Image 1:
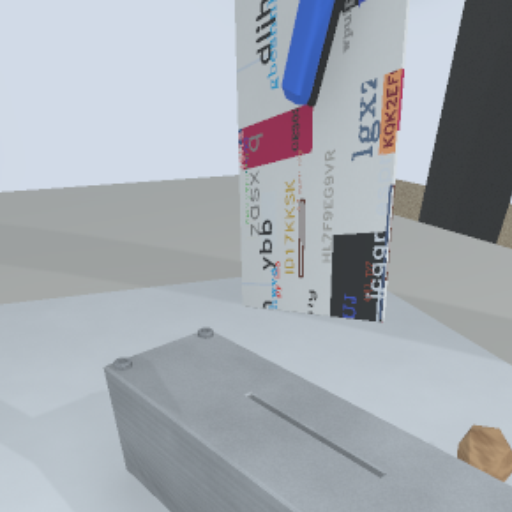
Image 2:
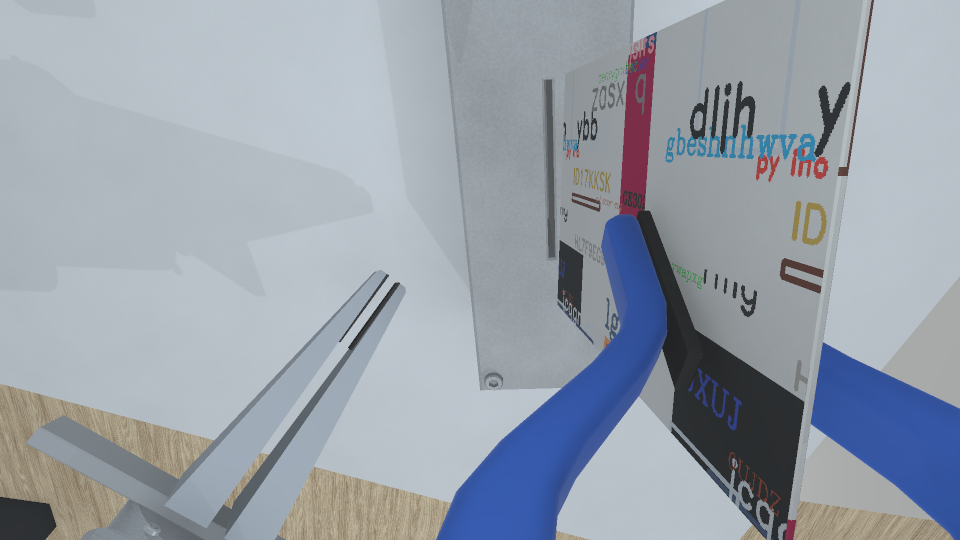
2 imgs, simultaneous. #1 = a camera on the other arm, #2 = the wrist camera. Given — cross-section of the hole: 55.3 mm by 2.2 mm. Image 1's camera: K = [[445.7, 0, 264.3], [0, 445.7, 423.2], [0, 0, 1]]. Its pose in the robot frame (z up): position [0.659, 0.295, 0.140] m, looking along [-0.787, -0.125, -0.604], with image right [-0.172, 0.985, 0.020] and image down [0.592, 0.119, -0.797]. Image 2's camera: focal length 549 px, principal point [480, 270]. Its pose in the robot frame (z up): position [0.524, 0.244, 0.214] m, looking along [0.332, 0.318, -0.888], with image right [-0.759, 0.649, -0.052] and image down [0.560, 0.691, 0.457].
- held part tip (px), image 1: [302, 313]
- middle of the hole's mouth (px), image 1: [308, 429]
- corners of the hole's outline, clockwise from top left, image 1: [246, 395], [251, 392], [384, 471], [379, 475]
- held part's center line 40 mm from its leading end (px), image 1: [305, 145]
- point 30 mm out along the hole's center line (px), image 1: [317, 343]
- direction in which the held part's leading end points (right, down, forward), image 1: [0.01, 0.94, 0.34]
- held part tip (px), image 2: [562, 194]
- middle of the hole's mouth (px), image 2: [550, 175]
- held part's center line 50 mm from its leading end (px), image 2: [651, 224]
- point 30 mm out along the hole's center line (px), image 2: [557, 212]
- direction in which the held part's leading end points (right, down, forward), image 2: [-0.12, -0.22, 0.97]
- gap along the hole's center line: 36 mm
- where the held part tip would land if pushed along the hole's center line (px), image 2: [552, 153]
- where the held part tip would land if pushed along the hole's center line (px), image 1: [294, 418]
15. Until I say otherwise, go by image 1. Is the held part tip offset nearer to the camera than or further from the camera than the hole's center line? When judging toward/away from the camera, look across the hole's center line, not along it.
further
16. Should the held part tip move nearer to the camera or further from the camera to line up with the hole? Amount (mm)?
nearer, 5 mm
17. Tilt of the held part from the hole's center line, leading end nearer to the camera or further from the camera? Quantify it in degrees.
nearer, 17°
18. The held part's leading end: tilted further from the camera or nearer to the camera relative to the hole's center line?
nearer
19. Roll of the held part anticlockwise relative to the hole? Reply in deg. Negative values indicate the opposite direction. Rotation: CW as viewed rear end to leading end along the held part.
-5
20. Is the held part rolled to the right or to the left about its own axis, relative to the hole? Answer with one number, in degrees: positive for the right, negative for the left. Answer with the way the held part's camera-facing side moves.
-5
